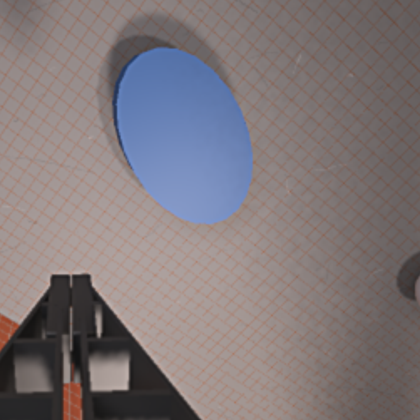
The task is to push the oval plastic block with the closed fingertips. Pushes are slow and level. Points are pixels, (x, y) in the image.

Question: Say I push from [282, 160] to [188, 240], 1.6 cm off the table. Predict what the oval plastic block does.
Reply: It slides, and turns clockwise by about 30° (seen from above).
